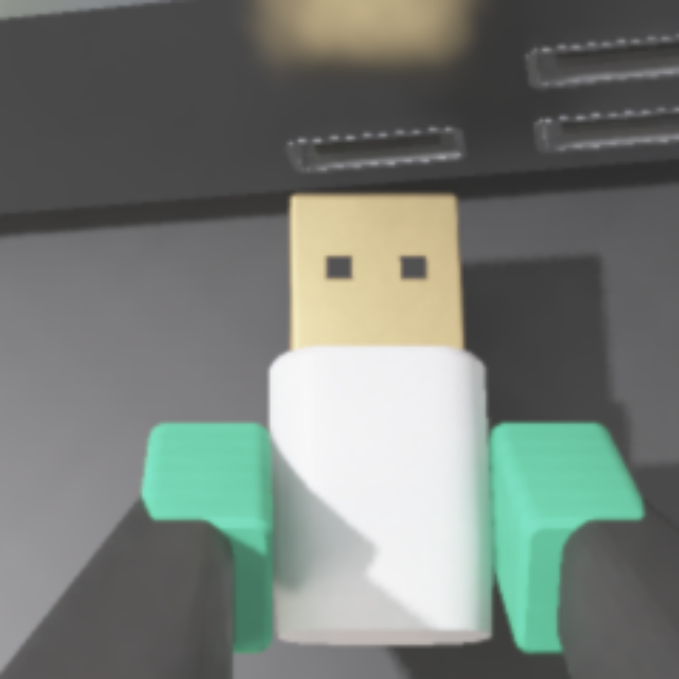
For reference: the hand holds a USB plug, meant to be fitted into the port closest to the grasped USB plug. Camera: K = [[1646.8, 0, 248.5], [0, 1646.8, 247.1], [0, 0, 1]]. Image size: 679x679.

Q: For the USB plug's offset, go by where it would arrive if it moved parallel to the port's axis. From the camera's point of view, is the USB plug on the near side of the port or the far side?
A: The near side.
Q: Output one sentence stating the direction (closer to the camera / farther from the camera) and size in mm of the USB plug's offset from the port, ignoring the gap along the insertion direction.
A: The USB plug is 4.0 mm closer to the camera.
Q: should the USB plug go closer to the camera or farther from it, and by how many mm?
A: farther from the camera, 4.0 mm
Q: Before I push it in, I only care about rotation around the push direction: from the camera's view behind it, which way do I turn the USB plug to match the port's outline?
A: Counterclockwise
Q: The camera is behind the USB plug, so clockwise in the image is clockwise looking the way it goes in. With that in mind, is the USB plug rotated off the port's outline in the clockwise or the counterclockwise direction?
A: It's rotated off in the clockwise direction.
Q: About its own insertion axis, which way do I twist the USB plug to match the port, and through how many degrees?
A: Counterclockwise, through 12 degrees.
